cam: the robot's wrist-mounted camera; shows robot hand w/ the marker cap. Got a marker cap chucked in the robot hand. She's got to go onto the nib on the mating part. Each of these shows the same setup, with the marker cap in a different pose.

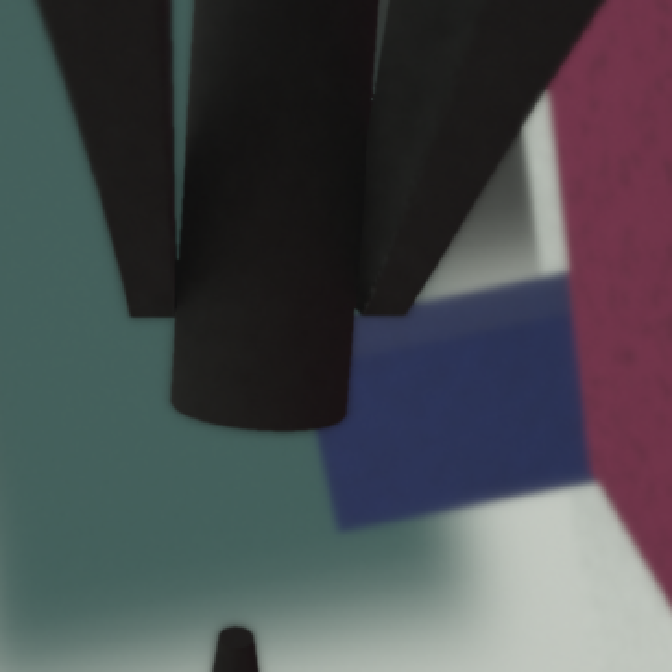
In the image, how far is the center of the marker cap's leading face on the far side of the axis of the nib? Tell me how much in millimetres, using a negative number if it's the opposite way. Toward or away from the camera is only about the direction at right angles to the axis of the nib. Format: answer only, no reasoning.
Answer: 0.2
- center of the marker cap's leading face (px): [257, 409]
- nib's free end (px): [236, 636]

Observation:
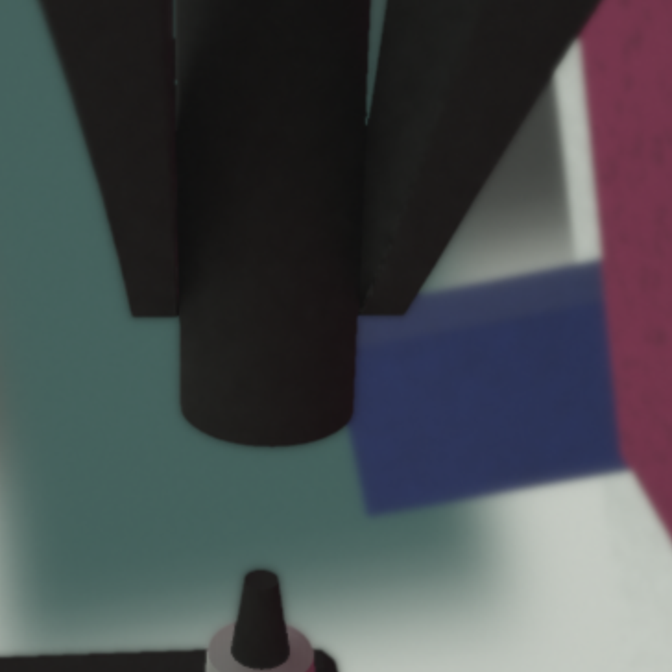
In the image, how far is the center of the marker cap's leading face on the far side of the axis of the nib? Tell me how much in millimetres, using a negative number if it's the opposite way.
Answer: -2.5
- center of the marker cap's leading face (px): [266, 408]
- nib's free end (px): [261, 578]

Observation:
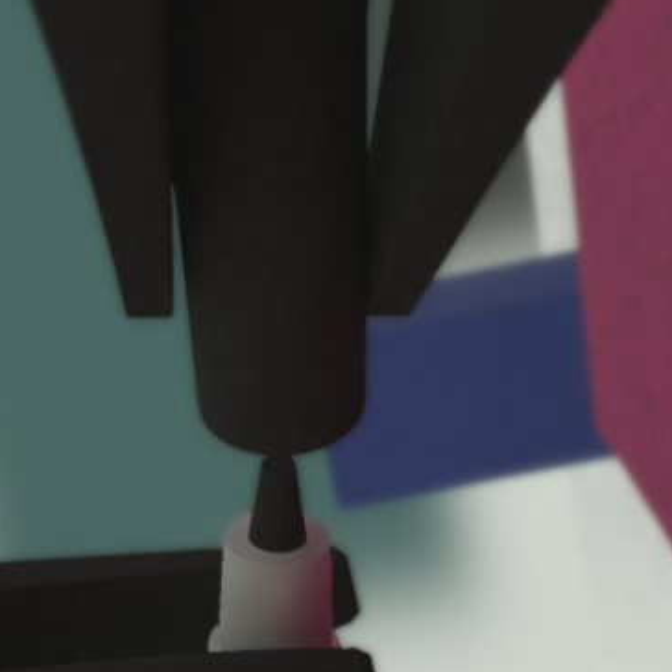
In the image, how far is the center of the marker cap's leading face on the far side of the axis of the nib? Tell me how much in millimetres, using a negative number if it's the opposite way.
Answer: -3.8
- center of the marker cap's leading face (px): [281, 399]
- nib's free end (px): [278, 462]

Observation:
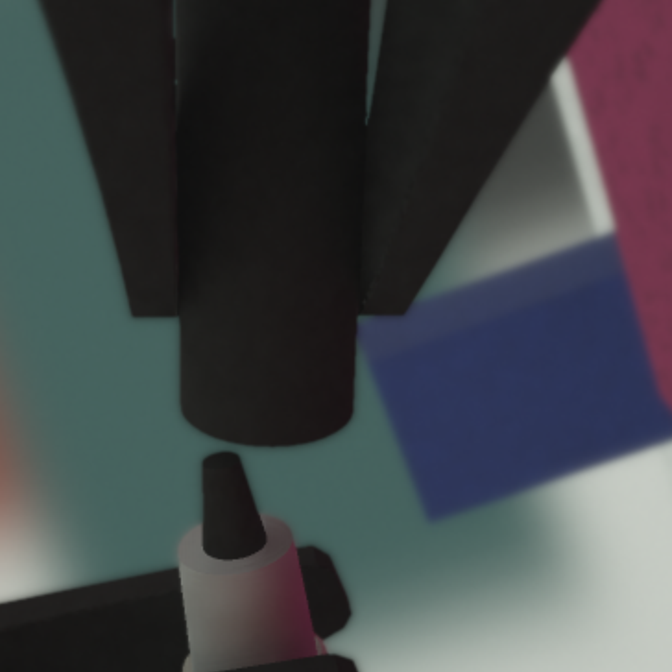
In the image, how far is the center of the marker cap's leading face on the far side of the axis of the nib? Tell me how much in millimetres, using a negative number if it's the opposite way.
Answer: 2.8
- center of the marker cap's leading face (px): [266, 408]
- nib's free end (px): [221, 459]

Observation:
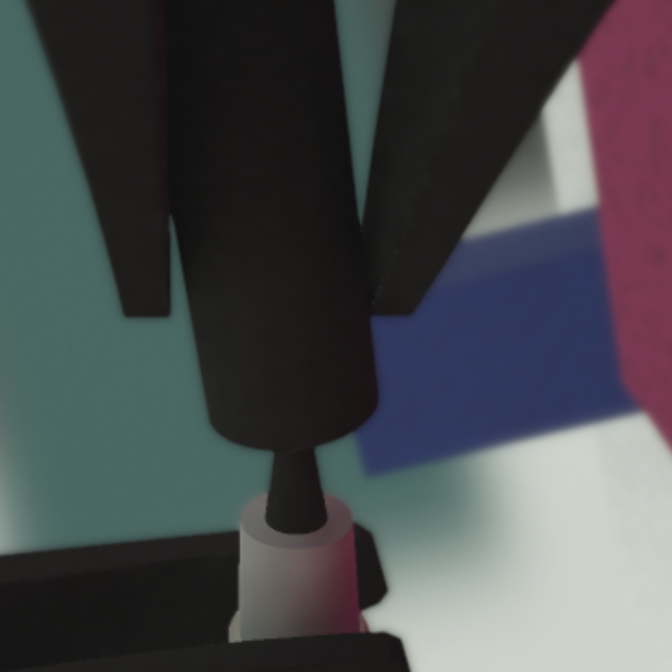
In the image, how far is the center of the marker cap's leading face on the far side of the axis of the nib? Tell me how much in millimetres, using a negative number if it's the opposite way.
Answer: -0.3
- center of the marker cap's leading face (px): [293, 406]
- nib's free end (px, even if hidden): [294, 439]

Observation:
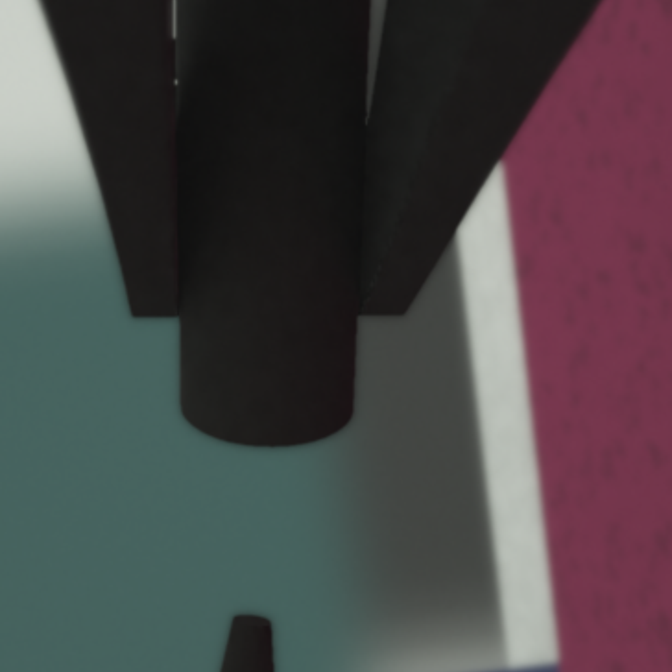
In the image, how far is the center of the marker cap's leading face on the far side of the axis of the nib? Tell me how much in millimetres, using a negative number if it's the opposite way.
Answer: 2.7
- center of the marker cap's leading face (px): [266, 408]
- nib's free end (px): [252, 619]

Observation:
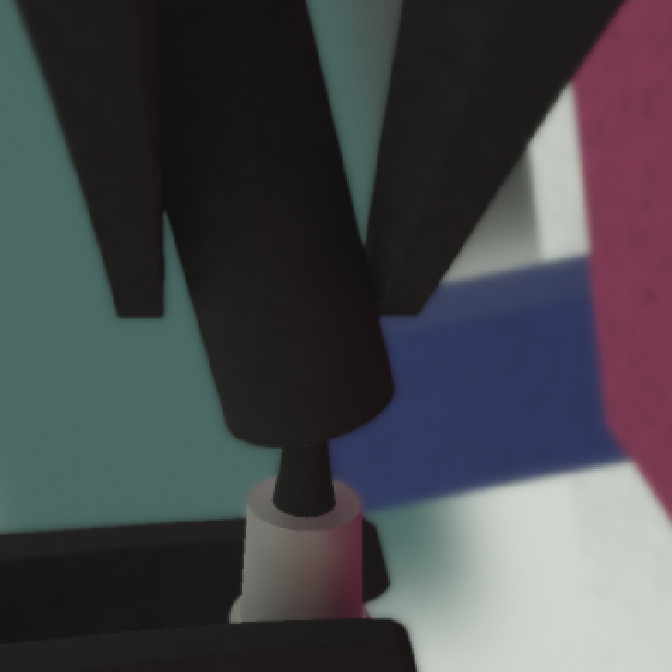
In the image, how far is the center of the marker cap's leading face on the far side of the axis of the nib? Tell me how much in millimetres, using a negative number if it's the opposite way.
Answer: -1.6
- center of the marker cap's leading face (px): [310, 405]
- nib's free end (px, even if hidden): [306, 420]

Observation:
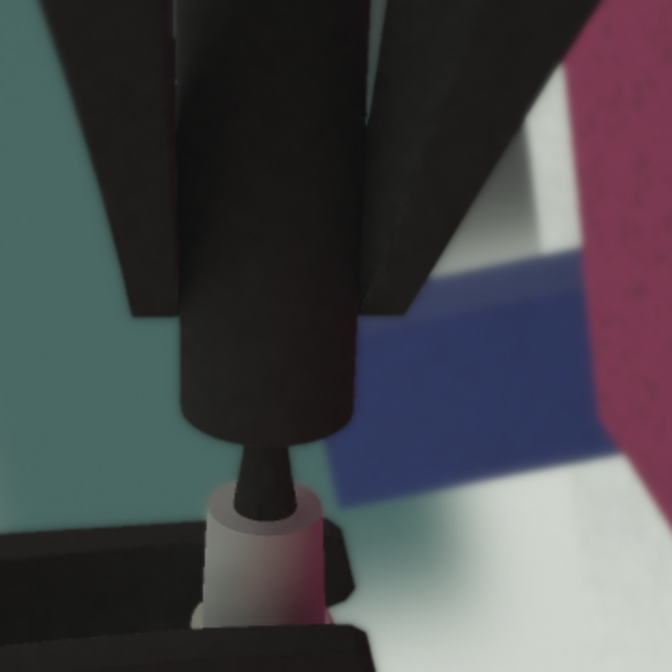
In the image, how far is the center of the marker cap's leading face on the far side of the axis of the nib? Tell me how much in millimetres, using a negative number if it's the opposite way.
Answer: 0.0
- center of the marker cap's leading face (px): [266, 408]
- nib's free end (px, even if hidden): [266, 423]
